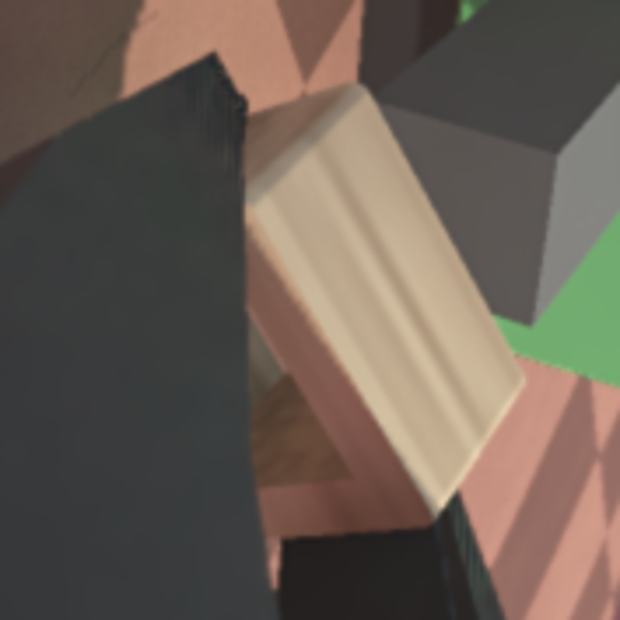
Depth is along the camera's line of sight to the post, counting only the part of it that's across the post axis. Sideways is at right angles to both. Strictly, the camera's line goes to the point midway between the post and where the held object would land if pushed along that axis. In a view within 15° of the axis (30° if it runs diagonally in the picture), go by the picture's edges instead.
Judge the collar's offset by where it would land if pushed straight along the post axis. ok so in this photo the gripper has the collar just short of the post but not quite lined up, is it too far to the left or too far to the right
too far to the left

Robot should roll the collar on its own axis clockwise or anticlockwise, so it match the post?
clockwise

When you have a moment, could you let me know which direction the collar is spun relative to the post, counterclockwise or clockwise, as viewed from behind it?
Counterclockwise

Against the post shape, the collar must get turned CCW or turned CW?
CW

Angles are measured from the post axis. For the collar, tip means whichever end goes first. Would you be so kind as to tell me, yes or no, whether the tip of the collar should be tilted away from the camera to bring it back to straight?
Yes

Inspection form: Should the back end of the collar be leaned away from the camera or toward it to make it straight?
The back end should be leaned 5° toward the camera.

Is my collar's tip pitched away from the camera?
No.
